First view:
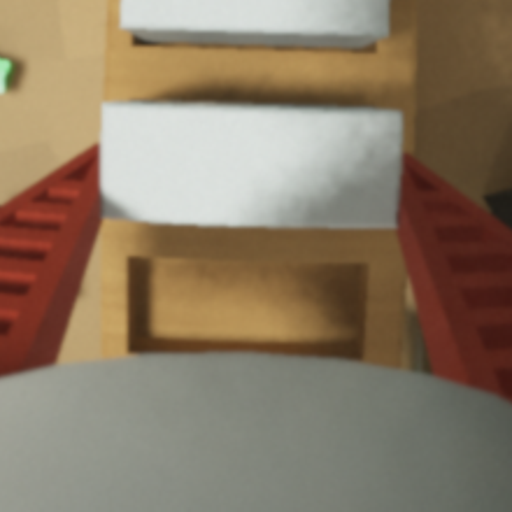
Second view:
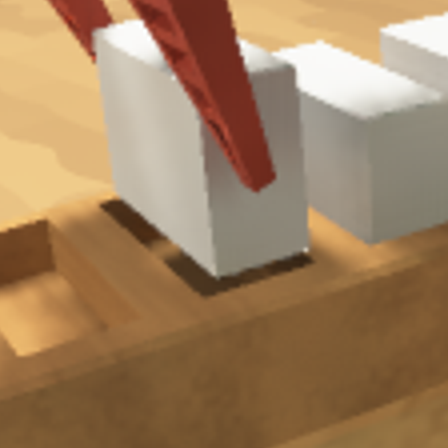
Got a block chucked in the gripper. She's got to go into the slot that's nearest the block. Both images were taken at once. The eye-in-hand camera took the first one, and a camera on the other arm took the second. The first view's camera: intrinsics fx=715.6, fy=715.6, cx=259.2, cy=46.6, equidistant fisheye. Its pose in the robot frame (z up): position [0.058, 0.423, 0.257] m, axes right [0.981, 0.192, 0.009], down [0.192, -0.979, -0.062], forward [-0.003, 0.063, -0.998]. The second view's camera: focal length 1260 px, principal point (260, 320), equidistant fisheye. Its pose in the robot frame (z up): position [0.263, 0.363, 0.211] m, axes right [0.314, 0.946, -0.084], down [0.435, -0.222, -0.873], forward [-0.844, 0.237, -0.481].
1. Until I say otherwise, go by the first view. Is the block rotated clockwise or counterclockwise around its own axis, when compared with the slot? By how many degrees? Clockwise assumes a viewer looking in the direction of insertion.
0 deg

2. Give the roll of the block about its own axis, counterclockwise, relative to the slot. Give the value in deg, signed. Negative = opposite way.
0

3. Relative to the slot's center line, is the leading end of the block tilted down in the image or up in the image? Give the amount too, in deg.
0 deg

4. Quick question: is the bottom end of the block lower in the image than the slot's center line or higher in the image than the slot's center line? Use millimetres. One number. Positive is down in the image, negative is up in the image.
-1.6
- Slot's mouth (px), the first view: (250, 157)
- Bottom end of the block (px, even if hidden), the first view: (251, 149)
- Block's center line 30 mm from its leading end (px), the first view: (251, 165)
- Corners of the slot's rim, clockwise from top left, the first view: (129, 98), (375, 106), (371, 212), (126, 205)
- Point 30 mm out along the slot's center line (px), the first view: (250, 174)
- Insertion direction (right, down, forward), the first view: [-0.01, 0.06, 1.00]
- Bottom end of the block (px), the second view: (206, 221)
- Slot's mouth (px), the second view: (198, 230)
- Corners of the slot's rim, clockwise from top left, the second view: (96, 203), (195, 176), (317, 262), (203, 298)
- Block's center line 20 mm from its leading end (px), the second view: (194, 118)
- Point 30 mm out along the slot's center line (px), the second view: (180, 73)
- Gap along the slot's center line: 1.4 mm
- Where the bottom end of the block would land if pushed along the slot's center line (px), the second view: (207, 228)
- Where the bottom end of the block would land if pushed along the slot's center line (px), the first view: (251, 148)

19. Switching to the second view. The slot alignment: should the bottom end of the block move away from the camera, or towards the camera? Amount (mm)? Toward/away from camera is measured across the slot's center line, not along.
Towards, 0.5 mm

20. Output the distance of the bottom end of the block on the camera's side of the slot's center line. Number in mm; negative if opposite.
-0.5
